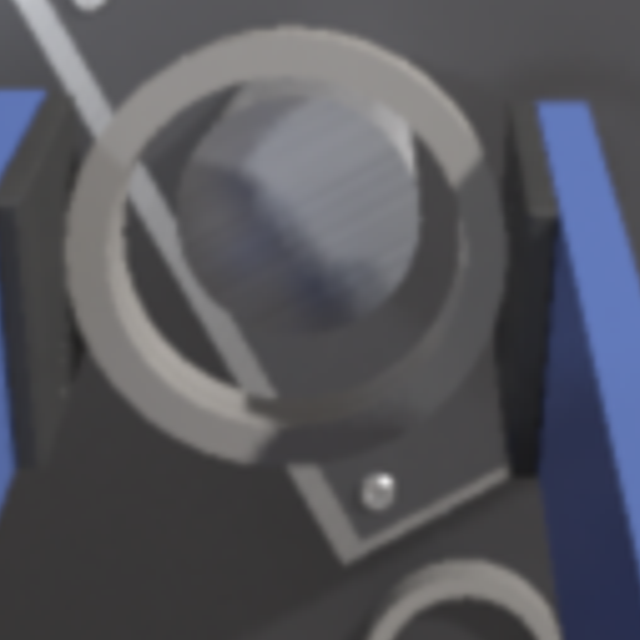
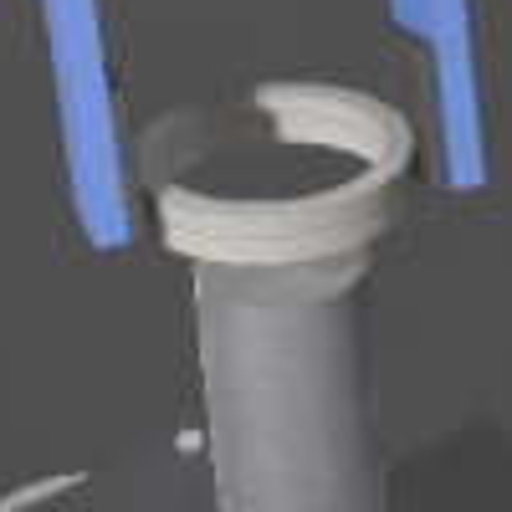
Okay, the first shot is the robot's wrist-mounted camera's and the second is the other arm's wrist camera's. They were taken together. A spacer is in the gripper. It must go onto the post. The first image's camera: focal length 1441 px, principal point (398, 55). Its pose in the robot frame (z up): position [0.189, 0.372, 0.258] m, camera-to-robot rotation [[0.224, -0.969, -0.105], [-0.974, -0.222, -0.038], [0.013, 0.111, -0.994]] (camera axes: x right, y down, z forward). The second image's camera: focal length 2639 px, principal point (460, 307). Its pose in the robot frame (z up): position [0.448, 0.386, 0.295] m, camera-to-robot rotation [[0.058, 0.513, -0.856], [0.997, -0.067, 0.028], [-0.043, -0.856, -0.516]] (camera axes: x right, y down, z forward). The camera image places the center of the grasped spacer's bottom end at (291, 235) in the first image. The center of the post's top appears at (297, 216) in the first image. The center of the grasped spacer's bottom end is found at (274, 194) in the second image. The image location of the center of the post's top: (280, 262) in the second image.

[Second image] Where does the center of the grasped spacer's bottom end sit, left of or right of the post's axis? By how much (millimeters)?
0.0 mm
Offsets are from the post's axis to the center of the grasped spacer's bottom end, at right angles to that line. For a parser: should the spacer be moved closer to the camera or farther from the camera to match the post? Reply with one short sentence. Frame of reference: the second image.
It should be moved farther from the camera.
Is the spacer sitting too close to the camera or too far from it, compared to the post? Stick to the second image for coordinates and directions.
Too close
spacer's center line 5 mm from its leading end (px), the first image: (287, 249)
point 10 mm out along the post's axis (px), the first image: (290, 243)
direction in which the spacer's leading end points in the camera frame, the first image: [-0.01, -0.11, 0.99]
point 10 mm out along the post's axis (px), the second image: (274, 192)
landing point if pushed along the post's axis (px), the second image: (281, 265)
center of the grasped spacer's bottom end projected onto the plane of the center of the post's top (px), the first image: (298, 208)
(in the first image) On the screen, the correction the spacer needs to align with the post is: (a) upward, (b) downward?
(b) downward
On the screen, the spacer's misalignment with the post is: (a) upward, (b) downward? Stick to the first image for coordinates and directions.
(a) upward
